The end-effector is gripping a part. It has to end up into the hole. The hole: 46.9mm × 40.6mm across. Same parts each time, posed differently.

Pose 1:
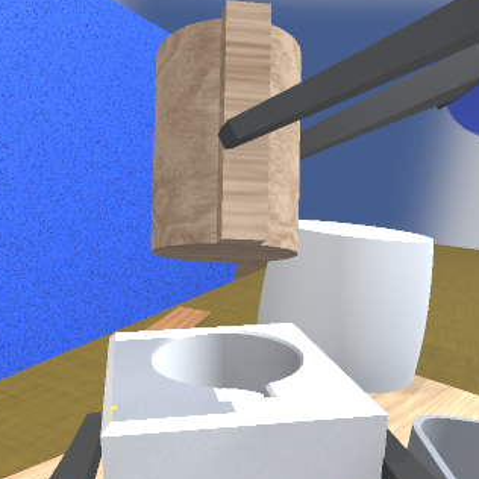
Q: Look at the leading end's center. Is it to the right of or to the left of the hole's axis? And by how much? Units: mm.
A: 0 mm
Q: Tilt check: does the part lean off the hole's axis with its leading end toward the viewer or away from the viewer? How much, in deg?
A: toward, 17.8 degrees
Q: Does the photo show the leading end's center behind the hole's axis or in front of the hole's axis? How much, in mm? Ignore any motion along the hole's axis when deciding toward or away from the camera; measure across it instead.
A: behind, 4 mm
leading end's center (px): [223, 254]

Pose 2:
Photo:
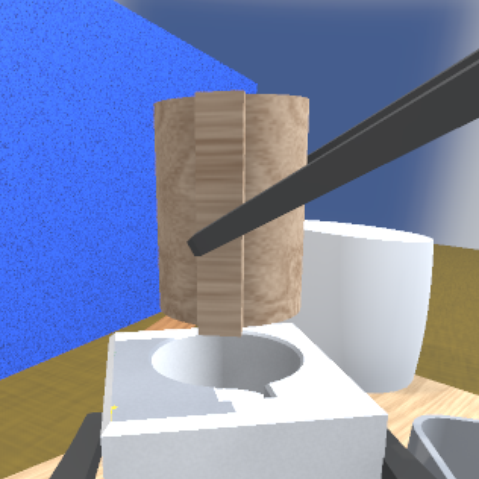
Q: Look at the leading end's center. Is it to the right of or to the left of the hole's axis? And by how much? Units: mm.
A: right, 1 mm
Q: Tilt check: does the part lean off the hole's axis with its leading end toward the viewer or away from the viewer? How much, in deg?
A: away, 0.5 degrees
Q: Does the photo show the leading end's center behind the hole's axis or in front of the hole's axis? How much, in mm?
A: behind, 7 mm
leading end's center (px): [229, 304]

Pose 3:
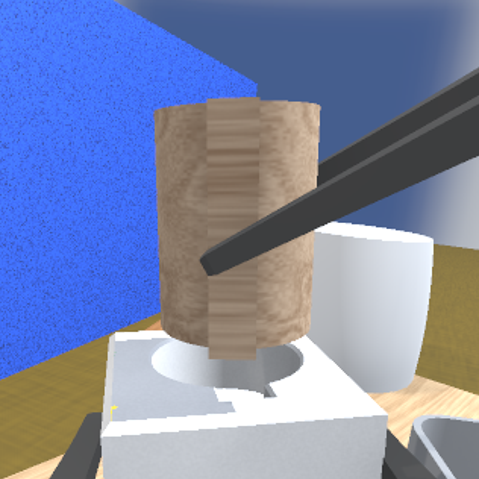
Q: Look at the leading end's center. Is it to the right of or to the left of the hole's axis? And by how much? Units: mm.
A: right, 3 mm
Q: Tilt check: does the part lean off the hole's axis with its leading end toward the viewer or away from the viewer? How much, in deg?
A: away, 0.2 degrees
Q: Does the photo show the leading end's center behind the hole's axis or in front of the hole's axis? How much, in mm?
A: in front, 1 mm
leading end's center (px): [234, 322]

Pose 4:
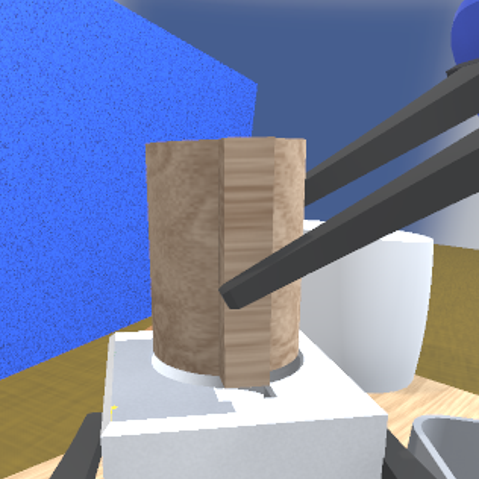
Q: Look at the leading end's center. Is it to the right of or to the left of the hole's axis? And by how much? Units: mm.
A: 0 mm
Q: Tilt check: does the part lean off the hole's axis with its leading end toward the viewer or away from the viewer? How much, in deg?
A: 0.0 degrees
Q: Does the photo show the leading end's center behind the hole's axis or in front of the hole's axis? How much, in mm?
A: 0 mm
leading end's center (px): [225, 346]

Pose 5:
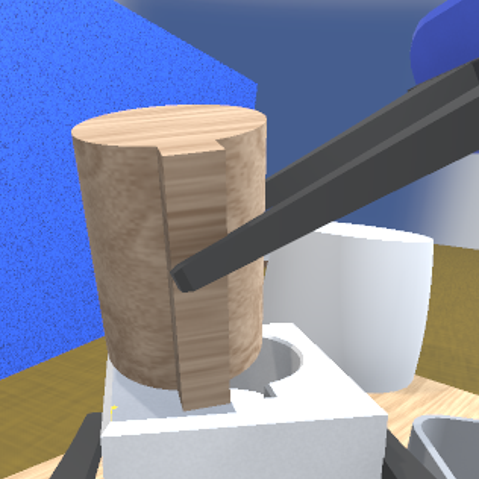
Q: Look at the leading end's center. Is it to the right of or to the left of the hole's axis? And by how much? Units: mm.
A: left, 11 mm
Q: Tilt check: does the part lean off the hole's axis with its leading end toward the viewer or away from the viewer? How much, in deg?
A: away, 15.2 degrees
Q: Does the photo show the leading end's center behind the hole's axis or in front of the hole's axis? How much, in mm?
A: in front, 9 mm
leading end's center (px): [184, 339]

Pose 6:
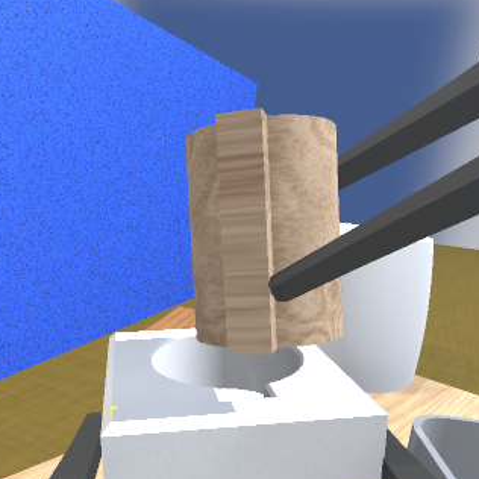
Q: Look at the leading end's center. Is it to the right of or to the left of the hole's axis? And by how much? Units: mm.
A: right, 12 mm
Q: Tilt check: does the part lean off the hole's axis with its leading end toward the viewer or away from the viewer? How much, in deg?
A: toward, 10.2 degrees
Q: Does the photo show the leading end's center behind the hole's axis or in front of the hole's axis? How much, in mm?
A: behind, 2 mm
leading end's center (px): [267, 335]
